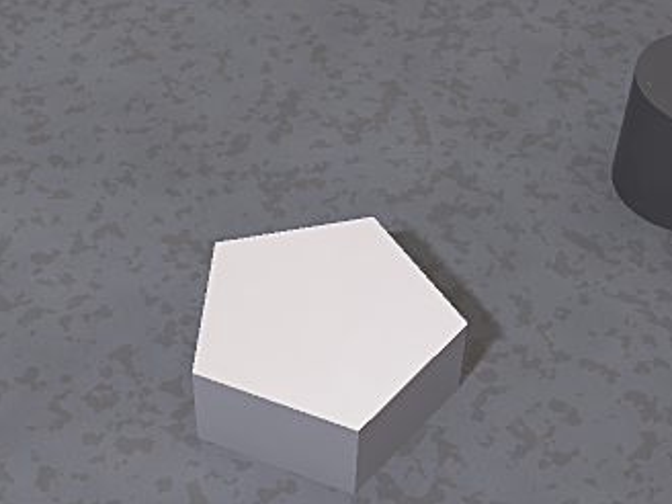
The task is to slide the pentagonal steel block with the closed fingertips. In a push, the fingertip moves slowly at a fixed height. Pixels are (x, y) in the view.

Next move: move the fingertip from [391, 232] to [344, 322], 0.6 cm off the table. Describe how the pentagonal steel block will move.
It slides along with almost no turn.
